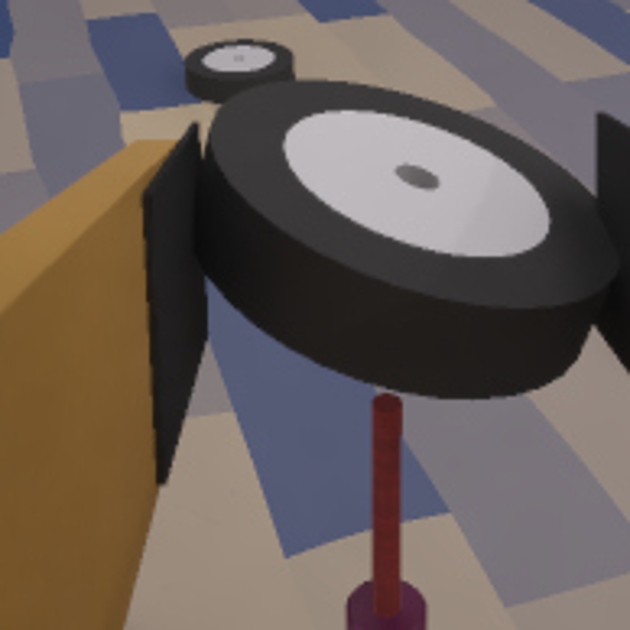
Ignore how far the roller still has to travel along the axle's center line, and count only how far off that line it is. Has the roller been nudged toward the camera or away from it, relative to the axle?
Away from it

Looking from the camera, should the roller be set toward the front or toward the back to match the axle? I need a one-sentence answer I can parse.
It should be set toward the front.

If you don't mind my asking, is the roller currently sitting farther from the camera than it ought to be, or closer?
farther

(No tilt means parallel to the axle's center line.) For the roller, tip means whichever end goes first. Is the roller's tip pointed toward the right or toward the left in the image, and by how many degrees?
Toward the left, 17°

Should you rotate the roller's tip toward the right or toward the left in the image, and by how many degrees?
Toward the right, 17°
